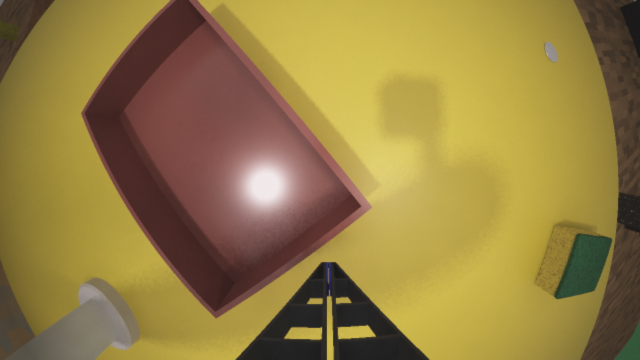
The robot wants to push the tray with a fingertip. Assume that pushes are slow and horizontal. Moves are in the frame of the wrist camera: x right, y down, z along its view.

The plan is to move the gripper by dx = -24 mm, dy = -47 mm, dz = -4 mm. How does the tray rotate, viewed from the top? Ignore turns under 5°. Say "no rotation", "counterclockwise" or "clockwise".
counterclockwise
